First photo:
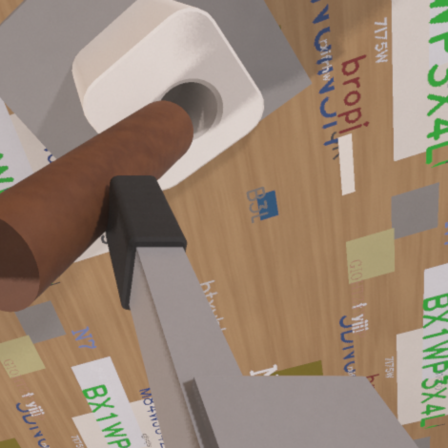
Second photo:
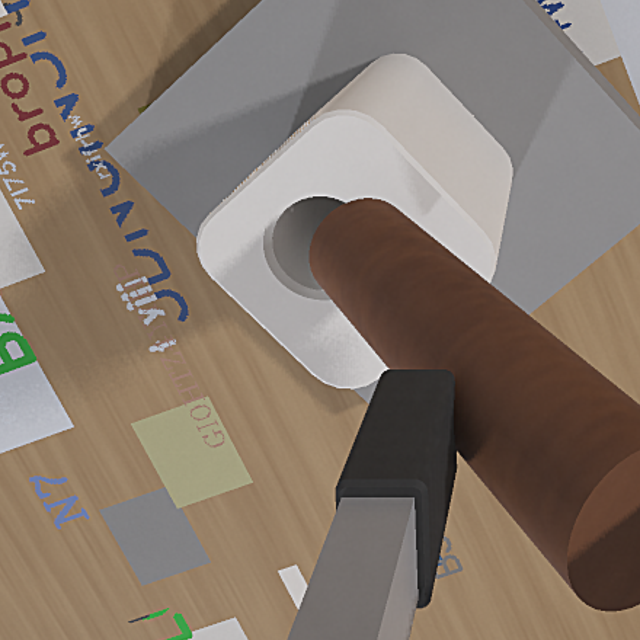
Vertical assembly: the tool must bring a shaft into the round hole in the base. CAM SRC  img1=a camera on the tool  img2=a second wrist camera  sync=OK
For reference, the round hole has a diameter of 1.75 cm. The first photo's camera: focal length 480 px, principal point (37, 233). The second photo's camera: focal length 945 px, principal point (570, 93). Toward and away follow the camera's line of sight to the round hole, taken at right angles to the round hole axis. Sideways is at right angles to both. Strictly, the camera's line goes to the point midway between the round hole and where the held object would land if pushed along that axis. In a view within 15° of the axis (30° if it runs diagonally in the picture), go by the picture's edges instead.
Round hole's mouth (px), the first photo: (187, 114)
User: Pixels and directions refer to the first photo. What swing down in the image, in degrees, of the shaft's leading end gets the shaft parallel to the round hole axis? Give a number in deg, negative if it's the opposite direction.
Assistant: 0
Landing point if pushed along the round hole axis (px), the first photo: (155, 124)
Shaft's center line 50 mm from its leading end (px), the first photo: (76, 198)
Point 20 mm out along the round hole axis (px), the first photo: (209, 137)
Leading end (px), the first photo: (161, 132)
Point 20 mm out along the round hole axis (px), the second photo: (287, 298)
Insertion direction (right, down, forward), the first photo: [0.00, -0.50, 0.87]
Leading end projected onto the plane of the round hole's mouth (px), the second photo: (370, 231)
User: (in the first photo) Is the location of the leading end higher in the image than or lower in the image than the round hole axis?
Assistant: Lower
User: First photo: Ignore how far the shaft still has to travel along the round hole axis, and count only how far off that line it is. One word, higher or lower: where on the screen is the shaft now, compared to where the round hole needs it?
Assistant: lower
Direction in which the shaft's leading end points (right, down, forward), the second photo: [-0.53, -0.20, 0.82]
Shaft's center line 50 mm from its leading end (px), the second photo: (505, 390)
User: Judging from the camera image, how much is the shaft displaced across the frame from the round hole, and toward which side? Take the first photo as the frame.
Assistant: 9 mm toward the left
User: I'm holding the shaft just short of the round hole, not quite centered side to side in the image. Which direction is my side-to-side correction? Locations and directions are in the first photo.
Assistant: Rightward.
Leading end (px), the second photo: (361, 248)
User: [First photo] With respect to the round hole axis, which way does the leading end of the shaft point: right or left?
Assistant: Right
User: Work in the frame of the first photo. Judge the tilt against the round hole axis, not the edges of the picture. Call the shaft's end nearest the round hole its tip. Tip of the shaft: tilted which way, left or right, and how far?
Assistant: 32° to the right
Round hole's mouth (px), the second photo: (321, 246)
